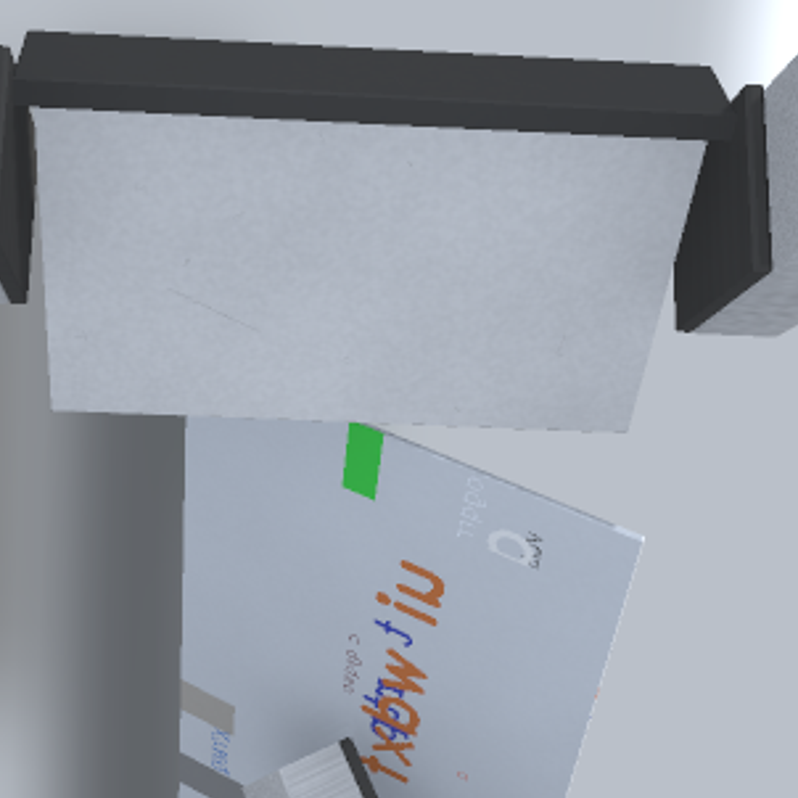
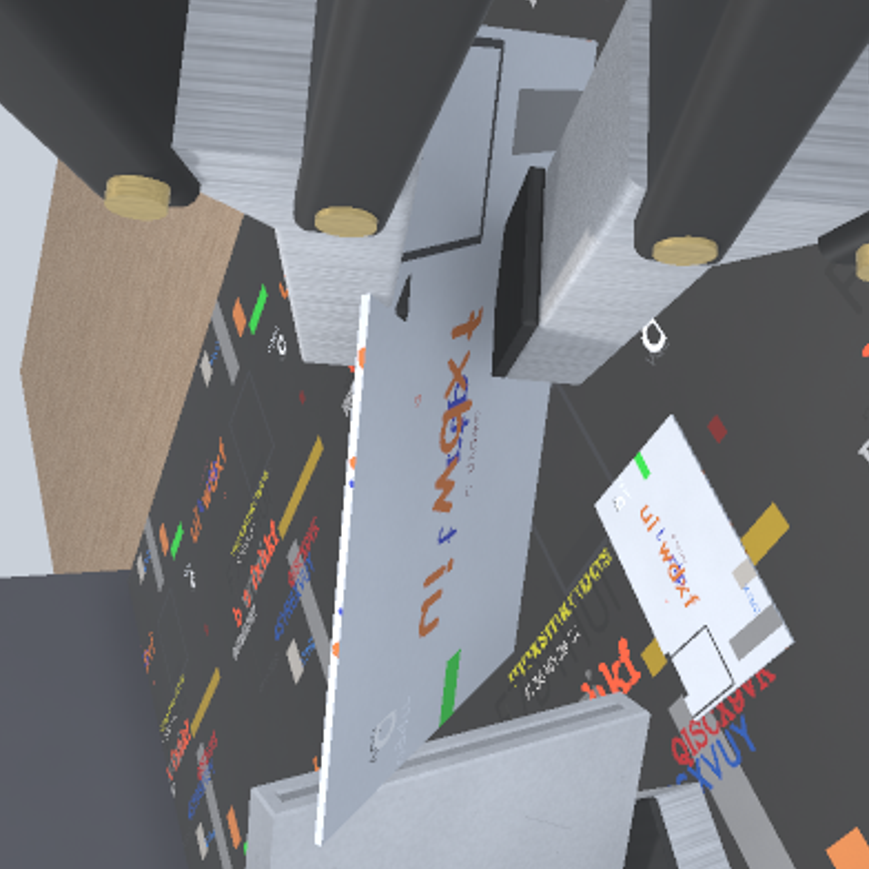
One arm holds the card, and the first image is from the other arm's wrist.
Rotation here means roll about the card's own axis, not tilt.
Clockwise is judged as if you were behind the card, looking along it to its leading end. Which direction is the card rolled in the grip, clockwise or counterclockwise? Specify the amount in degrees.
clockwise, 30°

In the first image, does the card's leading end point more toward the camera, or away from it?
toward
